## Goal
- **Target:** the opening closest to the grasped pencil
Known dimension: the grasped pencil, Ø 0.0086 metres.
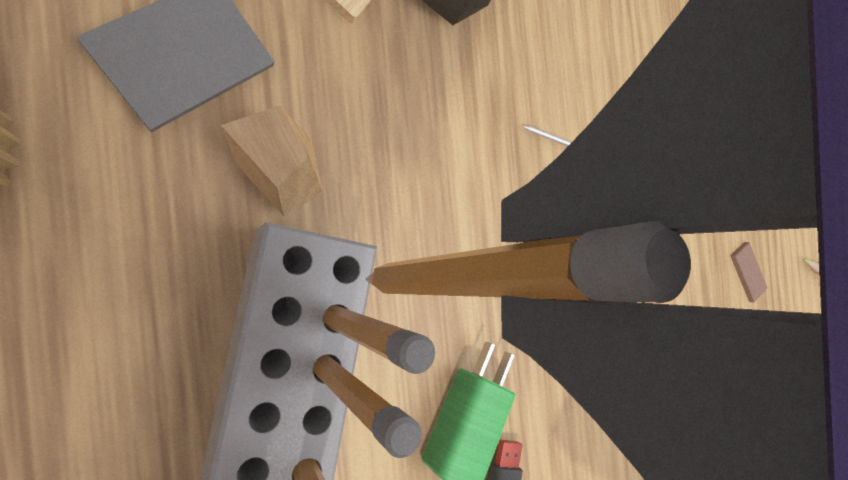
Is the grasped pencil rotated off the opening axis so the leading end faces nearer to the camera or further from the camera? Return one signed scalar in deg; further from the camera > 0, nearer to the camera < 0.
1

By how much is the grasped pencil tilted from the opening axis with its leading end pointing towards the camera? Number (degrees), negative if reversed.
-1

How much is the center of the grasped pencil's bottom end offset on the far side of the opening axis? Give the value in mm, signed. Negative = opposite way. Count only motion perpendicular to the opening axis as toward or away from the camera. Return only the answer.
0

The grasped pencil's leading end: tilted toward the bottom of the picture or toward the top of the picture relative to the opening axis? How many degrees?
down, 3°
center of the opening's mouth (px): [346, 269]
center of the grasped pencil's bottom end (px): [366, 279]
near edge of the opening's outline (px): [333, 268]
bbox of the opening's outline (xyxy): [333, 256, 359, 283]
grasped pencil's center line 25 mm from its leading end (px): [393, 277]
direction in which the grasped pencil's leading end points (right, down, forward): [-0.40, 0.09, 0.91]
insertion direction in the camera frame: [-0.42, 0.04, 0.91]
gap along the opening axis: 24 mm
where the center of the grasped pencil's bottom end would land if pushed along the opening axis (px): [345, 277]
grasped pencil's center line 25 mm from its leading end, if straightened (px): [395, 282]
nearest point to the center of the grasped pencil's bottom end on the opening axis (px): [367, 270]
